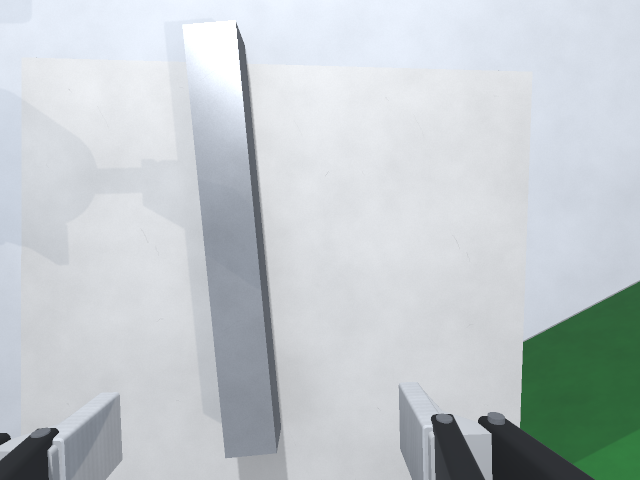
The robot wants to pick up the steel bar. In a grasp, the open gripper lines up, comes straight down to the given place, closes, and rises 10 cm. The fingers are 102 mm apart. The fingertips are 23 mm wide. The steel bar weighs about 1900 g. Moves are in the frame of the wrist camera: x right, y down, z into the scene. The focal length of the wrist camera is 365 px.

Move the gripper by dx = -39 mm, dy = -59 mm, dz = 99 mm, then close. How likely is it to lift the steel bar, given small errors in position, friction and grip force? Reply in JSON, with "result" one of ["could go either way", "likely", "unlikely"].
{"result": "could go either way"}
